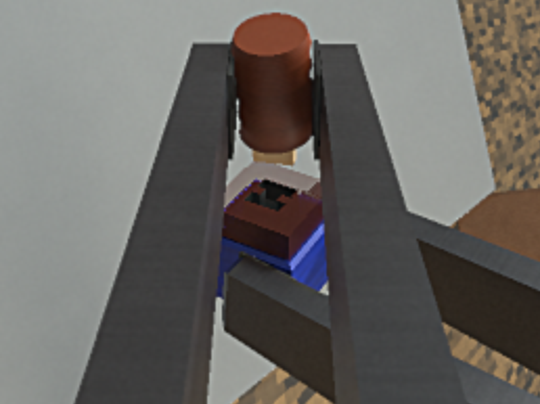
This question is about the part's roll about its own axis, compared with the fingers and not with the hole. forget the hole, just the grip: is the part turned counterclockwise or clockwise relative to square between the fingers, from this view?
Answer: clockwise
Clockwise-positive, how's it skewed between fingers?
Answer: +14°
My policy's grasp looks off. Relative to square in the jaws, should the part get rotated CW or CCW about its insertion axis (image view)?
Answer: CCW
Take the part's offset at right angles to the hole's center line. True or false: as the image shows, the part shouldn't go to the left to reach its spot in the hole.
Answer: False
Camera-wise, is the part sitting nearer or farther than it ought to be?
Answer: nearer
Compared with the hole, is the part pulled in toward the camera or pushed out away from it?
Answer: Pulled in
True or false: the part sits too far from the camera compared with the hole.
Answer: False
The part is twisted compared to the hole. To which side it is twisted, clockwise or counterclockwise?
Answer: Counterclockwise
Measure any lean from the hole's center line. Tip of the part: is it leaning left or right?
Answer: Right.
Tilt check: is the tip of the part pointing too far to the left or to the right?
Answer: right
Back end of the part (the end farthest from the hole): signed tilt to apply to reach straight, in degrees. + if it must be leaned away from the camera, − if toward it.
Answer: 5°
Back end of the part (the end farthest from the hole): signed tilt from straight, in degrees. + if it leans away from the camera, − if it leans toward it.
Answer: -5°
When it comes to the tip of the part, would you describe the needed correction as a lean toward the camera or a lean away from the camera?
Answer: Toward
